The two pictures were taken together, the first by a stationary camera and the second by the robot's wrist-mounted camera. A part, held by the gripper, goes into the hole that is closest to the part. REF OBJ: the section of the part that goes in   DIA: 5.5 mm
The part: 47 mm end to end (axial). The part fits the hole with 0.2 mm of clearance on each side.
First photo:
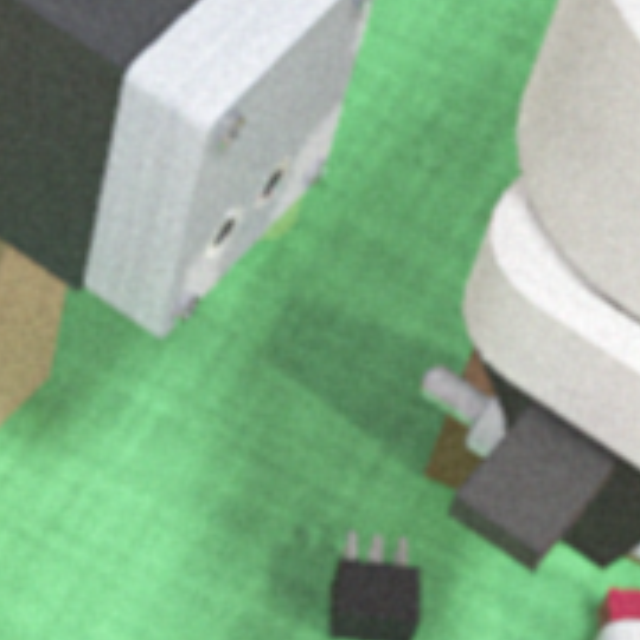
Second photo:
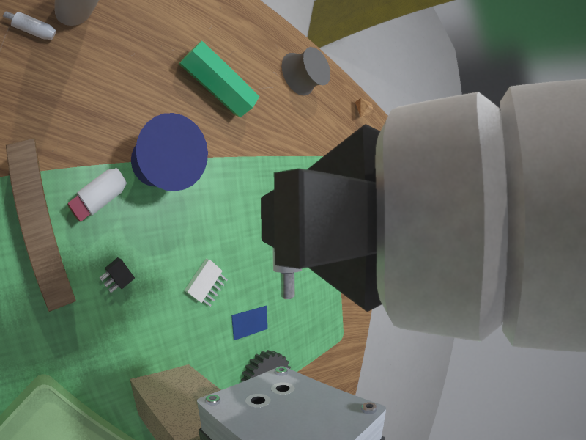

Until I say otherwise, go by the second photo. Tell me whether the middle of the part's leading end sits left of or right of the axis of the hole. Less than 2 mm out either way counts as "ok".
Right

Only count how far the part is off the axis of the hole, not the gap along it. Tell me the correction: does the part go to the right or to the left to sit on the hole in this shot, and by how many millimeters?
To the left, 2.5 millimeters

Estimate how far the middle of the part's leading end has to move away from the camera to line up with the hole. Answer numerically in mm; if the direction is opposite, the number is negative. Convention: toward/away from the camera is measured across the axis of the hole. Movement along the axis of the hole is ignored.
-0.5

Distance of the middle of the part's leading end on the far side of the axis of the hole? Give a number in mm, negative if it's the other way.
+0.5
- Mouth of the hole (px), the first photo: (224, 232)
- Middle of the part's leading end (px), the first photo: (428, 376)
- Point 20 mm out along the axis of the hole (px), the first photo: (325, 300)
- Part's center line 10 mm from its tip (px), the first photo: (481, 412)
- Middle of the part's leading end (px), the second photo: (287, 298)
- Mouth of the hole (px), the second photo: (282, 388)
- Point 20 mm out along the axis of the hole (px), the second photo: (282, 347)
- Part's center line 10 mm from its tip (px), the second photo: (287, 272)
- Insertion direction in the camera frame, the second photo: [0.01, 1.00, 0.00]
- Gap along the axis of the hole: 40.9 mm
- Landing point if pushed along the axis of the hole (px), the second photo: (288, 387)
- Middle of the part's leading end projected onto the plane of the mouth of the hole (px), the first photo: (217, 235)

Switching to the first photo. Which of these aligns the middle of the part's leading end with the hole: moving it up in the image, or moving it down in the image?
Up
